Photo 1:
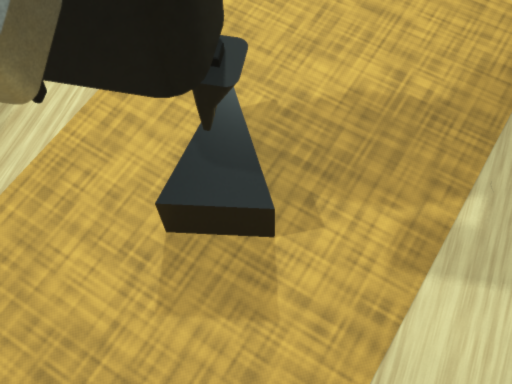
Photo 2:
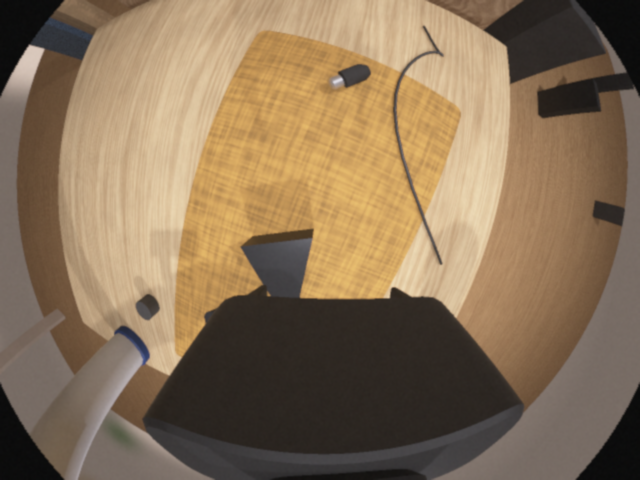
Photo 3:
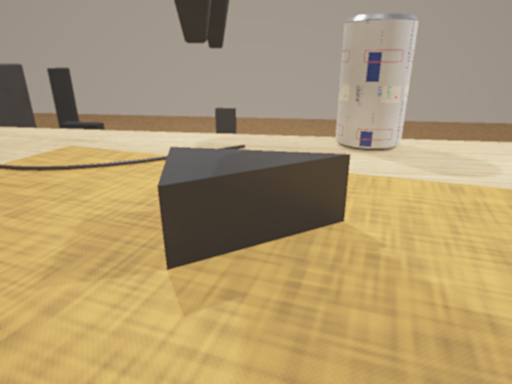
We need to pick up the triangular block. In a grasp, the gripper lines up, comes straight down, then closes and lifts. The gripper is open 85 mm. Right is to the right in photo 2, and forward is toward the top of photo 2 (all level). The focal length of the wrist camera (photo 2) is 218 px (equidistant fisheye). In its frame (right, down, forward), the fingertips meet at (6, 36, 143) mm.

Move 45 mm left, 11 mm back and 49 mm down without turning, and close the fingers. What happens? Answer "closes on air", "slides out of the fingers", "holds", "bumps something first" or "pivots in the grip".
closes on air

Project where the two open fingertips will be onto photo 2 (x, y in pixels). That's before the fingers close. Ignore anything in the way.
(234, 273) and (324, 277)

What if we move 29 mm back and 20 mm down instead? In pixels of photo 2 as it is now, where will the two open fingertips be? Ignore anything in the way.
(276, 309) and (378, 310)

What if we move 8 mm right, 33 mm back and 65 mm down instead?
(292, 288) and (375, 289)

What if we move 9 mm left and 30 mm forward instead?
(249, 248) and (381, 252)

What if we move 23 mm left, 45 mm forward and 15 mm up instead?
(218, 232) and (367, 235)
